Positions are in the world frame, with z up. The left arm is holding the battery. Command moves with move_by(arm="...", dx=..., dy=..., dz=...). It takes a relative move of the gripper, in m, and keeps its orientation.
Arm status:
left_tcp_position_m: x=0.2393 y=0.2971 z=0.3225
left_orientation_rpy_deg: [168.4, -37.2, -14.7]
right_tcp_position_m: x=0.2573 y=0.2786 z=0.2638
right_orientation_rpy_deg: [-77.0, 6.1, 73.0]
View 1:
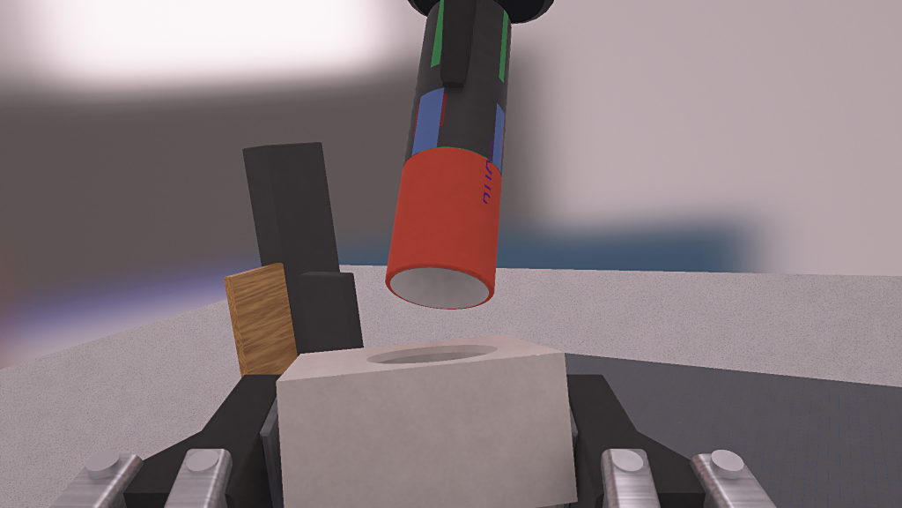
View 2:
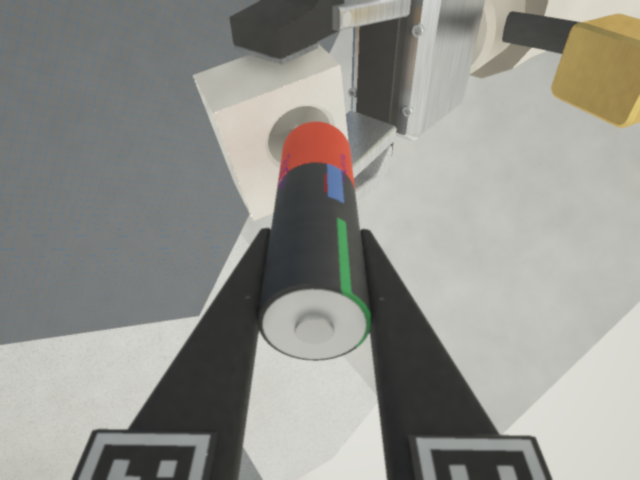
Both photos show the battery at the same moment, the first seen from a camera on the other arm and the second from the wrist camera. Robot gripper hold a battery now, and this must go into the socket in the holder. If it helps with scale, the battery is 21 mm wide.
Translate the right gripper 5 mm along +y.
move_by(arm="right", dx=0.0000, dy=0.0050, dz=0.0000)
